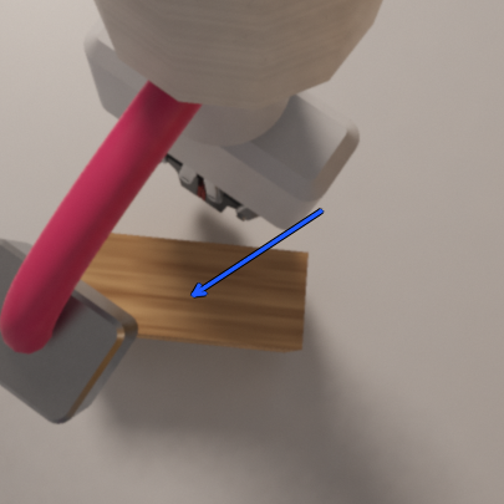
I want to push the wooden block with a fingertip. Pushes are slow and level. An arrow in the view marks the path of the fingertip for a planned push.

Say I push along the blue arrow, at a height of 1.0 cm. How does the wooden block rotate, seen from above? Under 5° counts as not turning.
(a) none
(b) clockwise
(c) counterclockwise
b
